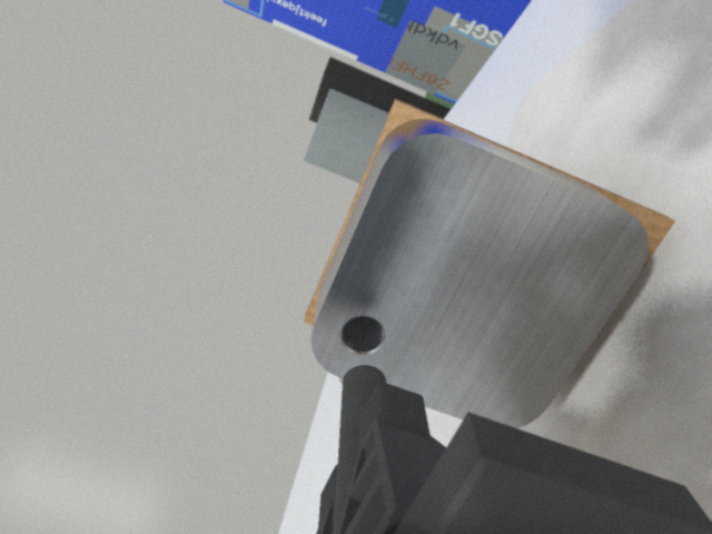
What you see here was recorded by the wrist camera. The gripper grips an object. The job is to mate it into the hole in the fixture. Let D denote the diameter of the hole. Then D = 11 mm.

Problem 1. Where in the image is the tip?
(364, 383)
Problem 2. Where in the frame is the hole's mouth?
(362, 335)
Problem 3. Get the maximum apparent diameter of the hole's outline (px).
42
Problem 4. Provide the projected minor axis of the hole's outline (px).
36
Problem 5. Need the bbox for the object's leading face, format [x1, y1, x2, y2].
[342, 364, 386, 401]
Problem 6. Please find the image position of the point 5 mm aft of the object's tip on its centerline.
(364, 397)
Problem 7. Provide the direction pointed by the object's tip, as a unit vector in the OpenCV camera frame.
[0.01, -0.41, 0.91]
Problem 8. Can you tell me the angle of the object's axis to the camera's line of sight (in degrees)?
36
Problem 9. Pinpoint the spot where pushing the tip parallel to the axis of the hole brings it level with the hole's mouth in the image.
(363, 334)
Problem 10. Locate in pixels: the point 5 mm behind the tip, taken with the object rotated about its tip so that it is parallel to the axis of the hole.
(364, 397)
